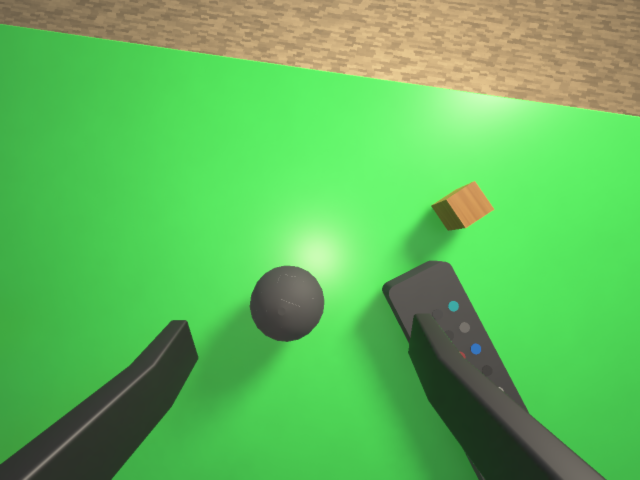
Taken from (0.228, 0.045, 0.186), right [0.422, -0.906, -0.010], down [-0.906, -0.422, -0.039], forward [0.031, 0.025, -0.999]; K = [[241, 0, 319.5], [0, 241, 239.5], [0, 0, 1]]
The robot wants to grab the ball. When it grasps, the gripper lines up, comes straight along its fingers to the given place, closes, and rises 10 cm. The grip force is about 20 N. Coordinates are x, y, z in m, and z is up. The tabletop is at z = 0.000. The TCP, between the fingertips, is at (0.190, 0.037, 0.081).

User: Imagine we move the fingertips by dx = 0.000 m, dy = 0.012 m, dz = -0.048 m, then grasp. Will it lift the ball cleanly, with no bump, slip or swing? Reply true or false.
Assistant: true
